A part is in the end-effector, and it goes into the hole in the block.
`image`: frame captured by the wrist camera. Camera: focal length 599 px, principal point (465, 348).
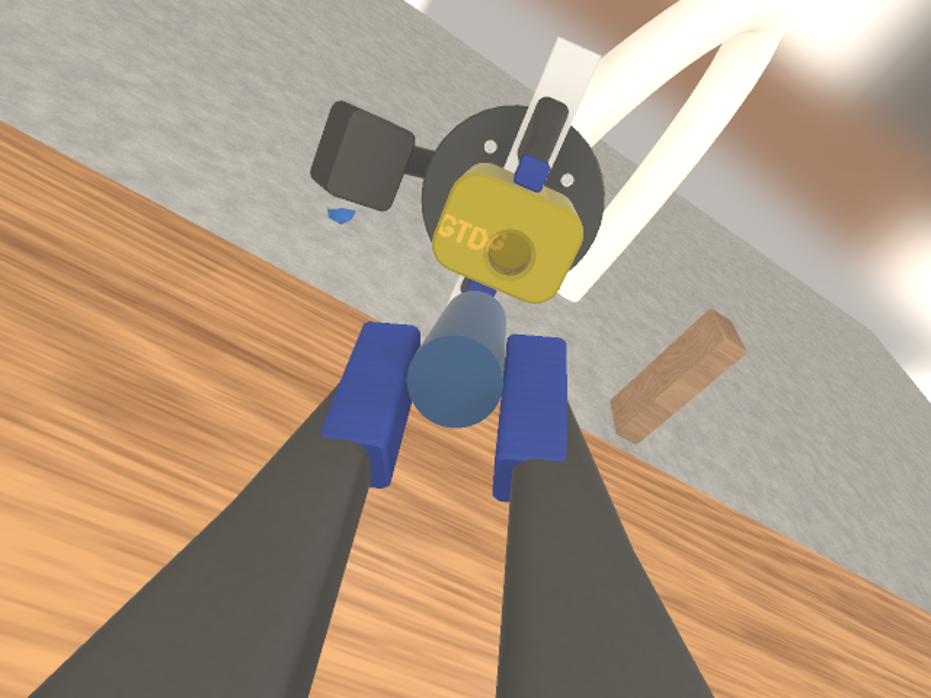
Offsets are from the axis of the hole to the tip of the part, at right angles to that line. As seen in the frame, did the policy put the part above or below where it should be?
Above
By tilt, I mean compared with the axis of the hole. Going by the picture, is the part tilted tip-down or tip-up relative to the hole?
tip-down
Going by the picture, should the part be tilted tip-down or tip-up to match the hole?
tip-up
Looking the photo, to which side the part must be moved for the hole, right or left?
Right
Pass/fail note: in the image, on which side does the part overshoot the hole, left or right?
Left
